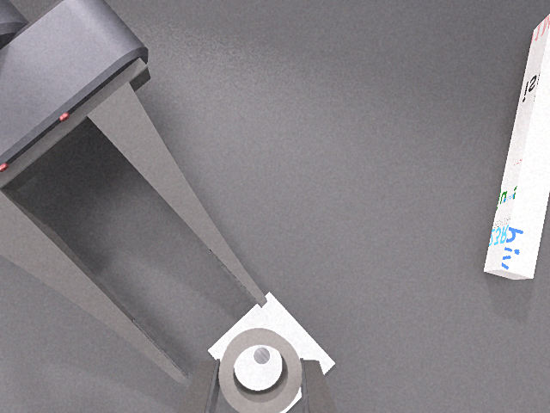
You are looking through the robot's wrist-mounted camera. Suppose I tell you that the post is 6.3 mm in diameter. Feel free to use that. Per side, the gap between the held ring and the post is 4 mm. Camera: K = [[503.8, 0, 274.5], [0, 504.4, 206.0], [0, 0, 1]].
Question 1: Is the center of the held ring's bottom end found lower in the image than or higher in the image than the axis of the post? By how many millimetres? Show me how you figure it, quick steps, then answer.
Leading end at [258, 364], post at [261, 355]
Gap along the axis ≈ 42.4 mm
Pushed straight on, it lands at [262, 349]
Its miss has a component of 6.0 px up in the image
Scale that way ≈ 2.7 px/mm
Offset = 6.0 / 2.7 = 2.2 mm
So: higher, 2.2 mm
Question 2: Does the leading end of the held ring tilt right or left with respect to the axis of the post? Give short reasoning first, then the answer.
Leading end at [258, 364]
20 mm back along its center line: [260, 373]
If it were straight, that would be at [255, 375]
The difference has a component of 5.1 px right
At about 3.81 px/mm, that's 5.1 / 3.81 = 1.3 mm
Its rear end leans asin(1.3 / 20) = 4° that way, so its leading end points left
So: left
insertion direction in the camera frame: [0.00, 0.17, 0.98]
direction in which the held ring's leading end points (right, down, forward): [-0.06, 0.20, 0.98]
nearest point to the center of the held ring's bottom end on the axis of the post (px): [257, 372]
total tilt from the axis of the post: 4 deg
